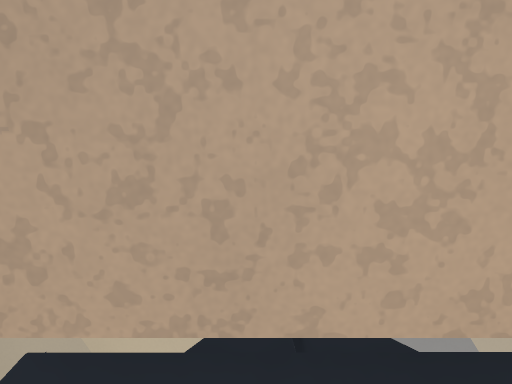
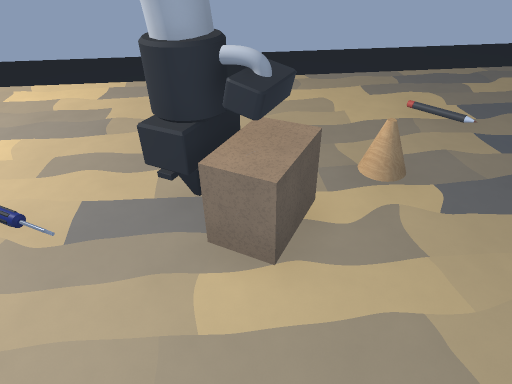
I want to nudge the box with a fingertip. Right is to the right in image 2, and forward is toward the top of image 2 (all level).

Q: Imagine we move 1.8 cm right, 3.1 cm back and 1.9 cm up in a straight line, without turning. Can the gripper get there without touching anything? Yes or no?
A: No
